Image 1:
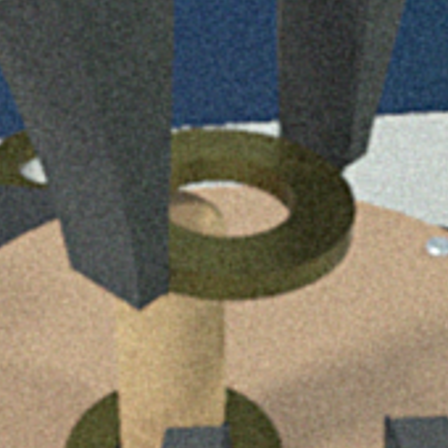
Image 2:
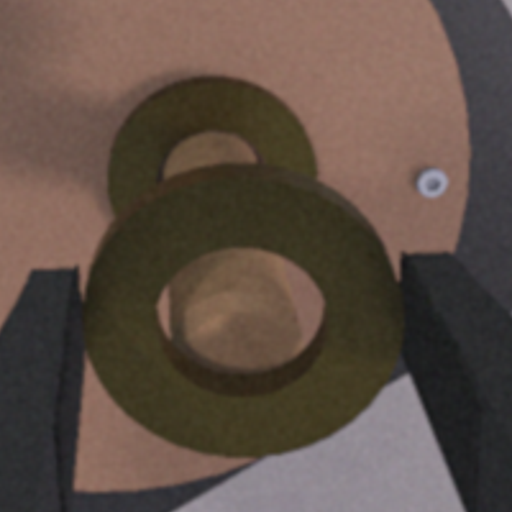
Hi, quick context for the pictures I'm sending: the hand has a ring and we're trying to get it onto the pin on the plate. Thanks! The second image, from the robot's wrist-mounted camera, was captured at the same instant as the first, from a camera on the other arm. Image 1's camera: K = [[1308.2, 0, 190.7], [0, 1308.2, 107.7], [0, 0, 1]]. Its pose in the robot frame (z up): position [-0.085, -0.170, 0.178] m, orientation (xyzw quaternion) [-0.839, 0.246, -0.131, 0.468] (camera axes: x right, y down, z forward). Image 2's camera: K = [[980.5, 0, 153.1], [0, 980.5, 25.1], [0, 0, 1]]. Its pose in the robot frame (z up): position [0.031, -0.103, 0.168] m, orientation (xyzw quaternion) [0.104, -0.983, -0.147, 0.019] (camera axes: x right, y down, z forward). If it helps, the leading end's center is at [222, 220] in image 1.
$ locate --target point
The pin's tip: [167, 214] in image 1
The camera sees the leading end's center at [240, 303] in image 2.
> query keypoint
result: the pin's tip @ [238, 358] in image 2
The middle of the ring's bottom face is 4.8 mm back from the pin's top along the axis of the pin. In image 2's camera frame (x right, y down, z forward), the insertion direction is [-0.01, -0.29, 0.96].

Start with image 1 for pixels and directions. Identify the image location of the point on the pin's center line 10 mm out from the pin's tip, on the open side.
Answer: [166, 163]

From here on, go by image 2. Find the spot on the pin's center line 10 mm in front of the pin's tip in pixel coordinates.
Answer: [245, 406]

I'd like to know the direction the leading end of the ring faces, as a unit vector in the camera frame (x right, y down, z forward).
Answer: [0.05, -0.29, 0.96]

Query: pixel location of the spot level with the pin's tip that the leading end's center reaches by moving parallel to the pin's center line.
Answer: [236, 283]

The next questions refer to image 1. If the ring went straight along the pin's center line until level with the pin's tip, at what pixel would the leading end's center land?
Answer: [222, 245]

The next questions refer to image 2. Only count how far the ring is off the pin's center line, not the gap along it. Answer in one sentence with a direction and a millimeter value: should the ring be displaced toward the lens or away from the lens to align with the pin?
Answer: It should be displaced 11.7 mm away from the lens.

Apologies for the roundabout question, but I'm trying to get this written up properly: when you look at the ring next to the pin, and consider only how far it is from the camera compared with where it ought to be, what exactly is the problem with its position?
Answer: It's too close to the camera

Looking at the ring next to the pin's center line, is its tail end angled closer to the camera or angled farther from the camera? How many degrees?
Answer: 1° closer

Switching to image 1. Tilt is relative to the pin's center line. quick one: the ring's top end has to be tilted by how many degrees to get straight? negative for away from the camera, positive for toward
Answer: +2°

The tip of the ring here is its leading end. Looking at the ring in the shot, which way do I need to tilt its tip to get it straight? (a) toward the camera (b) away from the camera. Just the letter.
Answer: b
